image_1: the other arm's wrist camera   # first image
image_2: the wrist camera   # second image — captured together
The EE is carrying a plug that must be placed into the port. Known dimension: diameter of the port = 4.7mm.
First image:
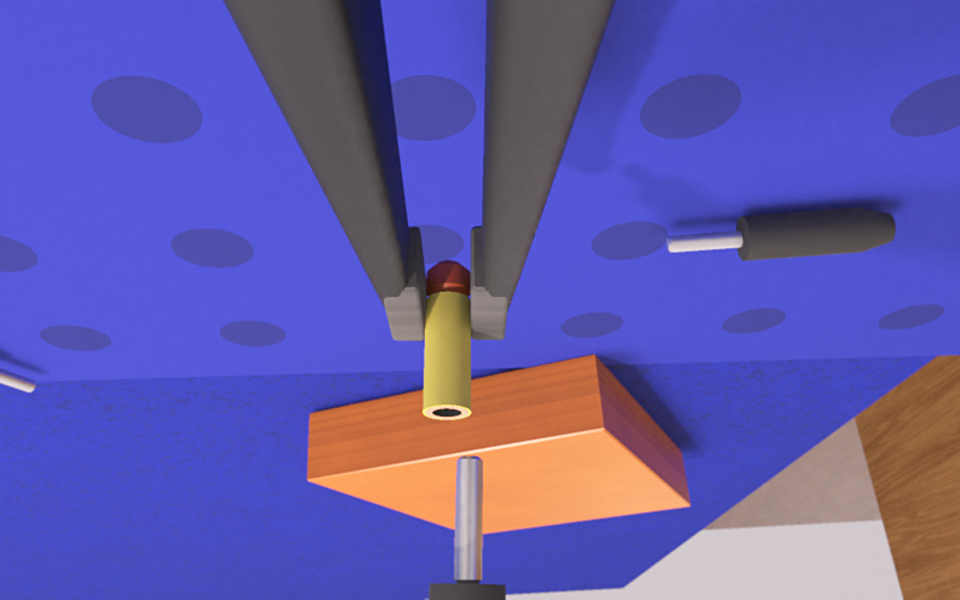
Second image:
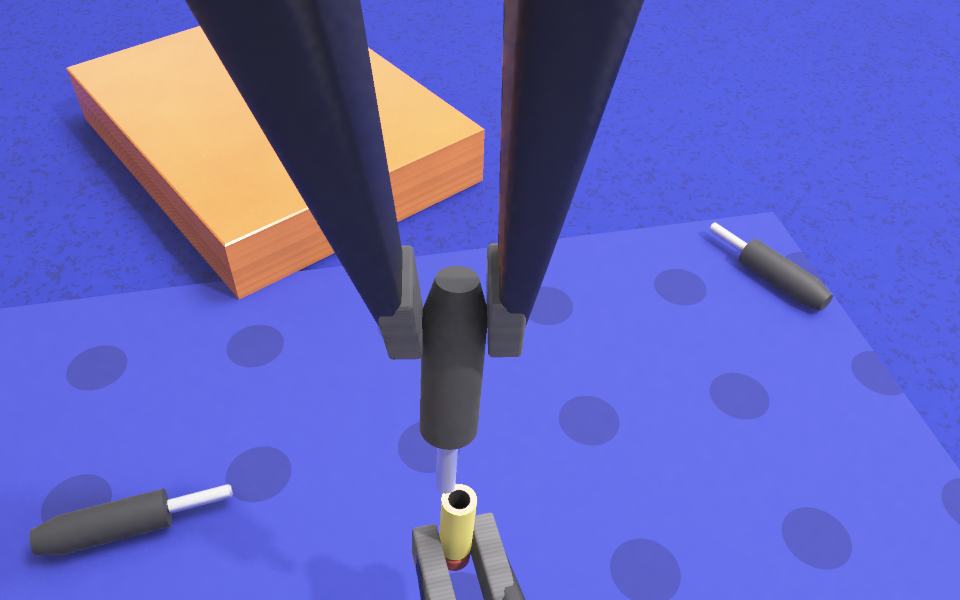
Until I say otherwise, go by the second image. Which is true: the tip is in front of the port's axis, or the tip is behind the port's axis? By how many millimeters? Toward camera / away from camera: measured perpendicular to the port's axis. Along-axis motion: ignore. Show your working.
The second image: tip at (445, 487), port at (459, 499)
The first image: tip at (469, 456), port at (447, 412)
Let g be the gap along the axis, d the offset away from the second image's camera, and s the offset to the right in the second image
s ≈ -3.1 mm
In the second image it looks 2.1 mm out along the axis: 0.52 g + 0.85 d + 0.01 s = 2.1
In the first image it looks 6.6 mm out along the axis: 0.95 g + 0.29 d - 0.08 s = 6.6
Solving: g = 7.3 mm, d = -1.9 mm
=> 1.9 mm in front

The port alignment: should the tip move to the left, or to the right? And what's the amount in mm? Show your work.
Tip at (445, 487), port at (459, 499)
Gap along the axis ≈ 7.2 mm
Pushed straight in, it lands at (443, 506)
Its miss has a component of 14.8 px to the left
Scale that way ≈ 4.81 px/mm
Offset = 14.8 / 4.81 = 3.1 mm
=> 3.1 mm right

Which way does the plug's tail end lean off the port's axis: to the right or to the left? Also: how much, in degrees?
1° left

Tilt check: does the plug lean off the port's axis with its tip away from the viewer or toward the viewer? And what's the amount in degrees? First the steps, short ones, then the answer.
If it were straight, the plug would be seen about 32° from end-on
It's seen about 38° from end-on
Its tail end leans 38 - 32 = 6° away from the viewer, so its tip points toward the viewer
=> 6° toward
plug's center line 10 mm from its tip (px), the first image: (468, 525)
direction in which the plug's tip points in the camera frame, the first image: [0.02, -0.94, 0.35]
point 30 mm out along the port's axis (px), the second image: (467, 411)
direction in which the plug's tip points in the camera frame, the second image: [-0.06, 0.77, 0.63]
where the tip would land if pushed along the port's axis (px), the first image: (469, 410)
